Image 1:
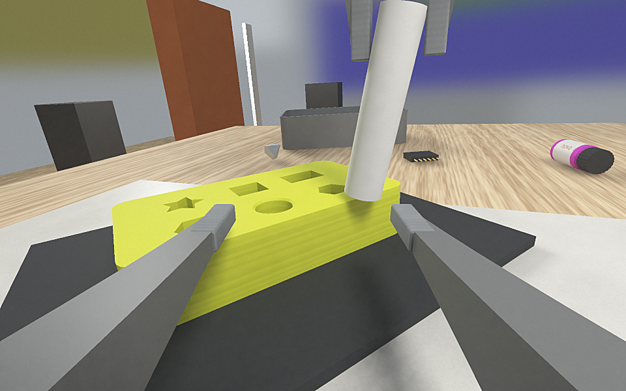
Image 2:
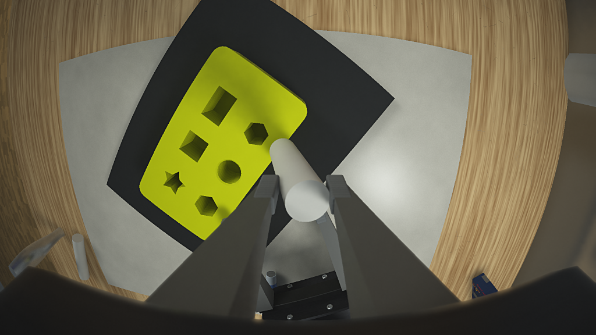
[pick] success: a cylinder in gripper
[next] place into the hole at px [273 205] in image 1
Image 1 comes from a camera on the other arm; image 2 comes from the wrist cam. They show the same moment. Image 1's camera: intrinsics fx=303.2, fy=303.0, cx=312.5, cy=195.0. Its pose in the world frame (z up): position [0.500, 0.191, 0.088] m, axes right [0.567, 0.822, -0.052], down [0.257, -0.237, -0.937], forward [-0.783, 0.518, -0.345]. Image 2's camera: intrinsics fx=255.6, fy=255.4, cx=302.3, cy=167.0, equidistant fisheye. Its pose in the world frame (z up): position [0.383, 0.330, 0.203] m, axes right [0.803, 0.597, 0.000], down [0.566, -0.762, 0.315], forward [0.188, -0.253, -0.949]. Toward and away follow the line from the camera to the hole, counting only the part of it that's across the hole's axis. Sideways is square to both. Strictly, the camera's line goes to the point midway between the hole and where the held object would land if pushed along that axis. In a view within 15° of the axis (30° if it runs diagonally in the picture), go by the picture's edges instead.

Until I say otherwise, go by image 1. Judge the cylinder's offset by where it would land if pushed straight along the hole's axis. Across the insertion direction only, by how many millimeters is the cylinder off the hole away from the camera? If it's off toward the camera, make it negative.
+2.4 mm

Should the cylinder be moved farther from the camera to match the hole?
No

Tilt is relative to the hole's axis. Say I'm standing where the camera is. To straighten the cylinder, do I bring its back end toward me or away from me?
Away

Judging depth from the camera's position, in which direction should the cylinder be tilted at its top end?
Away from the camera's position
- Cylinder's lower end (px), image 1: [362, 193]
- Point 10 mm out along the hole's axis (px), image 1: [271, 185]
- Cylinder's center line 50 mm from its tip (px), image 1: [386, 84]
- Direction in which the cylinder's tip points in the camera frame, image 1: [-0.14, 0.91, 0.40]
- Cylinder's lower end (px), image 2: [282, 151]
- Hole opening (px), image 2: [228, 172]
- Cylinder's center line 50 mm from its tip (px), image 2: [295, 176]
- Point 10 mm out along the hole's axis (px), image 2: [224, 177]
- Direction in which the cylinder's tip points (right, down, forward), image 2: [-0.20, -0.31, 0.93]
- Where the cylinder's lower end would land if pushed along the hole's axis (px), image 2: [283, 150]
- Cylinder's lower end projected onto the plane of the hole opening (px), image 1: [362, 198]
